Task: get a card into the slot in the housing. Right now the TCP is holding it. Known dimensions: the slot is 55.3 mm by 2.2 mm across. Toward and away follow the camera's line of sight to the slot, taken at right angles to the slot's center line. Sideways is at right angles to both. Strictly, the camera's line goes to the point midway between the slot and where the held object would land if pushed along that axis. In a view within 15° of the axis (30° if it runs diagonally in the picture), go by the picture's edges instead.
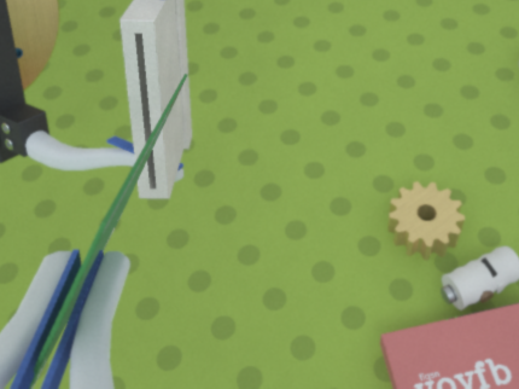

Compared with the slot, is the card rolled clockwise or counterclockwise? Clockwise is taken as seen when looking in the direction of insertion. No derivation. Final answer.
clockwise

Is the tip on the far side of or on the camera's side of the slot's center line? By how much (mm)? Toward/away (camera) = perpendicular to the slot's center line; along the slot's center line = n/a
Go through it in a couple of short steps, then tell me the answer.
Tip at (149, 151), slot at (146, 115)
Gap along the axis ≈ 16.1 mm
Pushed straight in, it lands at (159, 126)
Its miss has a component of 5.1 px away from the camera
Scale that way ≈ 2.75 px/mm
Offset = 5.1 / 2.75 = 1.9 mm
Final answer: far side, 1.9 mm

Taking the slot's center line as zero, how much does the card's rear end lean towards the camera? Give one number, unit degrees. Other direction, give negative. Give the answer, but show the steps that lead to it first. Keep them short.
Tip at (149, 151)
50 mm back along its center line: (103, 239)
If it were straight, that would be at (108, 263)
The difference has a component of 20.0 px towards the camera
At about 3.48 px/mm, that's 20.0 / 3.48 = 5.7 mm
Its rear end leans asin(5.7 / 50) = 7° that way, so its tip points away from the camera
Final answer: 7

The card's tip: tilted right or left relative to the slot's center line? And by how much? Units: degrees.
right, 3°

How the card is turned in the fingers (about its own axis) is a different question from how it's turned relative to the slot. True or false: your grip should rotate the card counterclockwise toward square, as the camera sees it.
True

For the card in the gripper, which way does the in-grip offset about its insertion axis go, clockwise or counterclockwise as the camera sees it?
clockwise

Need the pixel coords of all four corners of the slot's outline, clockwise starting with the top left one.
(134, 33), (142, 33), (156, 188), (149, 188)

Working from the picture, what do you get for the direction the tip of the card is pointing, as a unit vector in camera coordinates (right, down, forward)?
[-0.02, -0.34, 0.94]

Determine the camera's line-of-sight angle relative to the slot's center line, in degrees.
30°

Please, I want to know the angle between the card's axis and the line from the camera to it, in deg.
26°

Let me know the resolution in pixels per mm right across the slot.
3.2

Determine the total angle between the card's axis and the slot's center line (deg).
7°
